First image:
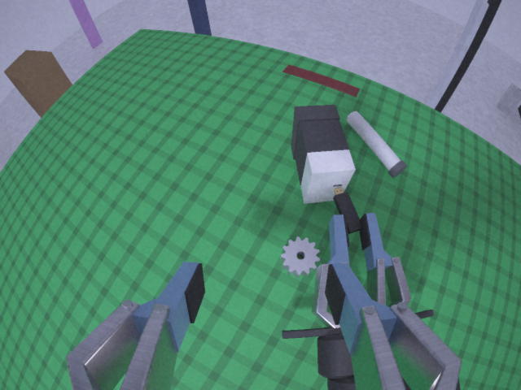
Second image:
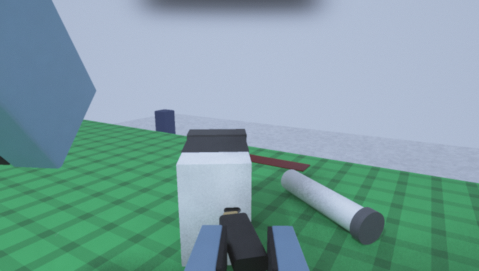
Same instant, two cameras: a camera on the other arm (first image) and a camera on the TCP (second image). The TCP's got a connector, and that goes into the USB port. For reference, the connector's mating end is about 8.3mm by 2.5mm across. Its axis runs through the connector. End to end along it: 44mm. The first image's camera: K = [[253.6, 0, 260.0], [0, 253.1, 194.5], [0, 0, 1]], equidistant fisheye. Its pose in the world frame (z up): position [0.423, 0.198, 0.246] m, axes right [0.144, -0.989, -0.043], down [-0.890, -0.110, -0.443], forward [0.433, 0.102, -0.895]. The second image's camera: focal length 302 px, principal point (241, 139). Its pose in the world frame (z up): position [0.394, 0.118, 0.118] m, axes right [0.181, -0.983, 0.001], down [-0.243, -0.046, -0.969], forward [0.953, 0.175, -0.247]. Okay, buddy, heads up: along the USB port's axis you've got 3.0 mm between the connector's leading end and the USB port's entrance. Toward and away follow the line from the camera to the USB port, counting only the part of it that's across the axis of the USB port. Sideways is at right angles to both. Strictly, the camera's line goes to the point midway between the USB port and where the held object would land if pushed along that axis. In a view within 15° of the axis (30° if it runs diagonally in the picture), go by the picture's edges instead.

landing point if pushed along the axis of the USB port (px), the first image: (336, 185)
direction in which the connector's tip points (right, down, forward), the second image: [-0.22, -0.24, 0.94]
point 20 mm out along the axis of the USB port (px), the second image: (233, 229)
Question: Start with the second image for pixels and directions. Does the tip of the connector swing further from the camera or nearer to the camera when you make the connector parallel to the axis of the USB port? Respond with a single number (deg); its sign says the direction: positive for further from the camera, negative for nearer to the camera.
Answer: 0
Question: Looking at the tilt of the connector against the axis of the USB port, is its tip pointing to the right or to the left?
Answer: left
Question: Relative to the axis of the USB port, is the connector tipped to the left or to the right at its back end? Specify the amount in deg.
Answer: right, 10°
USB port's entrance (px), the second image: (232, 210)
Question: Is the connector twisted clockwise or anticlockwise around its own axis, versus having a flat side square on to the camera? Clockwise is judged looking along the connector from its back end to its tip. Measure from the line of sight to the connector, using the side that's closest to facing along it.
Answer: clockwise
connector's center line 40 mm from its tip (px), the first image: (353, 227)
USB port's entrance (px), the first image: (337, 185)
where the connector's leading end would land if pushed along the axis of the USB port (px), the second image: (230, 210)
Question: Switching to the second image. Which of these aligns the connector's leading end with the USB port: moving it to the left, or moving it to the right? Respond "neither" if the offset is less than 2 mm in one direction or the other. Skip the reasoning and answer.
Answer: neither
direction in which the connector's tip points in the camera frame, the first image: [-0.26, -0.86, 0.44]
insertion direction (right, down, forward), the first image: [-0.09, -0.89, 0.45]
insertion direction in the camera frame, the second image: [-0.05, -0.25, 0.97]
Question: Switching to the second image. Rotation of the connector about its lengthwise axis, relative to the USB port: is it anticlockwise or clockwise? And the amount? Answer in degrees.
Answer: 0°
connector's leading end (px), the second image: (230, 213)
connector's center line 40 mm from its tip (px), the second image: (249, 259)
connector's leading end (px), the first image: (337, 188)
